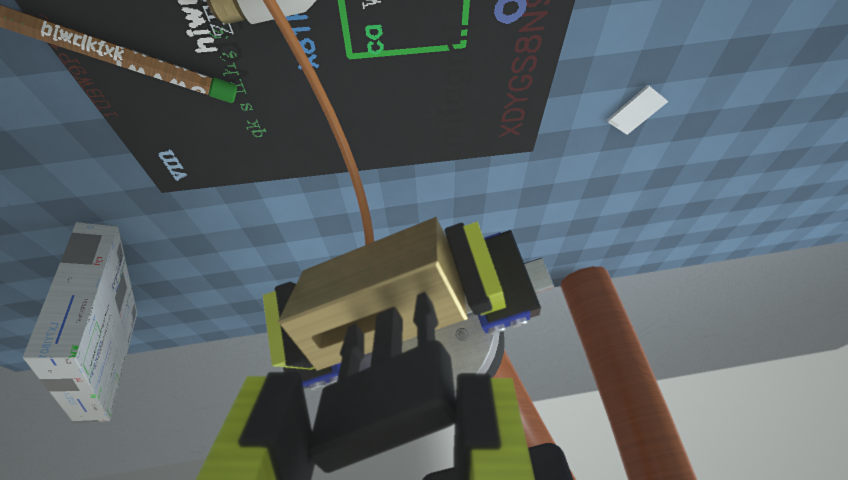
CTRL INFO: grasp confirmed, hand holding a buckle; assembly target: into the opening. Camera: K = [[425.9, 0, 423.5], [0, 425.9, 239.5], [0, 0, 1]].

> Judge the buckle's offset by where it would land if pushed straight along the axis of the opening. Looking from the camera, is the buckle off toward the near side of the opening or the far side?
Near side
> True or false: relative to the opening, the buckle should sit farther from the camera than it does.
True
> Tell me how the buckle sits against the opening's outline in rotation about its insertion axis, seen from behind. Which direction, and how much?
Counterclockwise, 4 degrees
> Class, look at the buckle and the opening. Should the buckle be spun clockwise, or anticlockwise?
clockwise
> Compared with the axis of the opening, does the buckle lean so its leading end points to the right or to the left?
Left
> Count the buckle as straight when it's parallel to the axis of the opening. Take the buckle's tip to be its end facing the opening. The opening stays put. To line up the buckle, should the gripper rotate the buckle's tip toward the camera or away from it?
Rotate the tip 2° toward the camera.
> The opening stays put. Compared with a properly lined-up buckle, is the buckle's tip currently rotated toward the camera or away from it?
The tip is rotated 2° away from the camera.
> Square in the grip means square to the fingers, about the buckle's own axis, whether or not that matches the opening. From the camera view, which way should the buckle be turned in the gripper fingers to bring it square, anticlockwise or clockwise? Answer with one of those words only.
clockwise
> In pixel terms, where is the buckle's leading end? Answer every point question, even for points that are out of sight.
(390, 315)
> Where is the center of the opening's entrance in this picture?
(356, 328)
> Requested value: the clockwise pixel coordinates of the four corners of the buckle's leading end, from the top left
(347, 327), (424, 291), (433, 304), (357, 339)
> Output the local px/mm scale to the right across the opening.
3.5
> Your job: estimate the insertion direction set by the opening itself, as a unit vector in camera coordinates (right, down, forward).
[0.01, -0.48, 0.88]
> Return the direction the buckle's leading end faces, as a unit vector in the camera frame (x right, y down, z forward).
[-0.02, -0.46, 0.89]
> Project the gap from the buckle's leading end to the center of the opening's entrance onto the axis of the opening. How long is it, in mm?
2 mm
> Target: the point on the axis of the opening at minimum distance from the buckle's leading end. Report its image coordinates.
(354, 334)
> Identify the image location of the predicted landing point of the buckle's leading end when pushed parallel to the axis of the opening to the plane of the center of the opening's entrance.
(390, 310)
